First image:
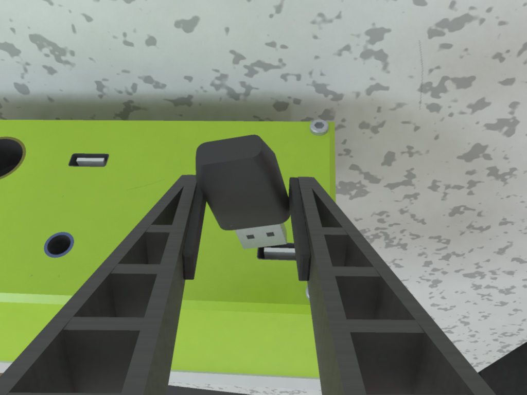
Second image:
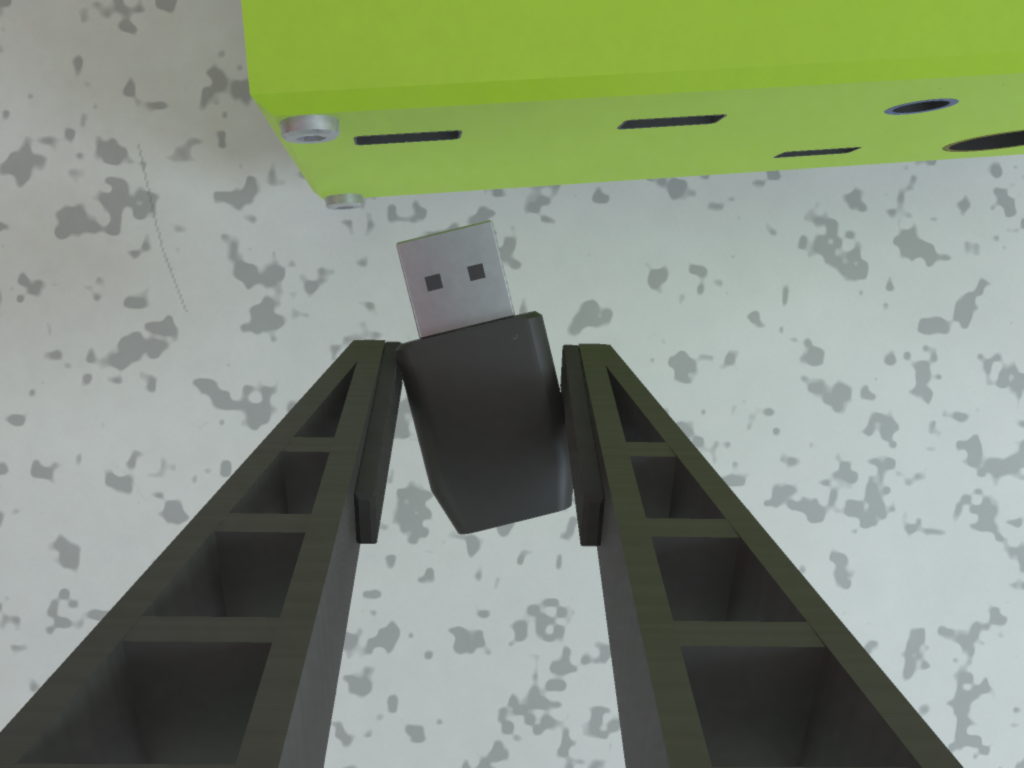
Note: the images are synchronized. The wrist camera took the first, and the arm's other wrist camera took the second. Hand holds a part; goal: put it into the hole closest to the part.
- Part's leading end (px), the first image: (265, 240)
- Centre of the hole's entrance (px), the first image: (280, 251)
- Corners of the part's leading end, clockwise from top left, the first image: (243, 235), (286, 230), (287, 244), (243, 249)
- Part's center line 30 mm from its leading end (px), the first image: (236, 168)
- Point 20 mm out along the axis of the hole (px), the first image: (277, 212)
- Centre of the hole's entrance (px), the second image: (408, 137)
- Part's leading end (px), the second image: (444, 232)
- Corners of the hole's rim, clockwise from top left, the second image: (355, 136), (460, 130), (457, 138), (357, 144)
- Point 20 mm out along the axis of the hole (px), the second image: (421, 297)
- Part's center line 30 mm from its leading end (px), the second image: (502, 467)
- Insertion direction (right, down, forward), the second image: [-0.08, -1.00, -0.06]
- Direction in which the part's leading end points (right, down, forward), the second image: [-0.24, -0.97, -0.09]
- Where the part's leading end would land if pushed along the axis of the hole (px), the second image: (435, 129)
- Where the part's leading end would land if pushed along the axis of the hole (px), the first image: (267, 262)

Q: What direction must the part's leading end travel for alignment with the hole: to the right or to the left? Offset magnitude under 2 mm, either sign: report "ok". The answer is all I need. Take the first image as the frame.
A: Right

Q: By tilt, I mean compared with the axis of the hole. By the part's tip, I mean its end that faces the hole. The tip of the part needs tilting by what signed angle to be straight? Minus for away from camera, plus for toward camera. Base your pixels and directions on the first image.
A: -2°

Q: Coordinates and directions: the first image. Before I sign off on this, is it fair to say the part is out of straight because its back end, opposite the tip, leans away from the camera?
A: Yes

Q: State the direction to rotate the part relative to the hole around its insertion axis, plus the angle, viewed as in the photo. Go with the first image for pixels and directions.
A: clockwise, 4°

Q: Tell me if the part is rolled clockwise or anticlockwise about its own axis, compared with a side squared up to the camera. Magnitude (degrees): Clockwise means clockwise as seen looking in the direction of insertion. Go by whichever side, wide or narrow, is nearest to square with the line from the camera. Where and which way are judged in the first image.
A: Clockwise, 18°

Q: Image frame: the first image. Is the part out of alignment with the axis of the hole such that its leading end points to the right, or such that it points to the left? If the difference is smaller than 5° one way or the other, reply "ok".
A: Right

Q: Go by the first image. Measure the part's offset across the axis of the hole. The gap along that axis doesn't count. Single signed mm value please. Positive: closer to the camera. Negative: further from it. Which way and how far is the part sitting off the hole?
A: 3.4

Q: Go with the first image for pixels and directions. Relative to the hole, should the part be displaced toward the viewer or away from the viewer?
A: Away from the viewer

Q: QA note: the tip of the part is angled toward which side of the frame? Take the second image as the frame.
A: Left
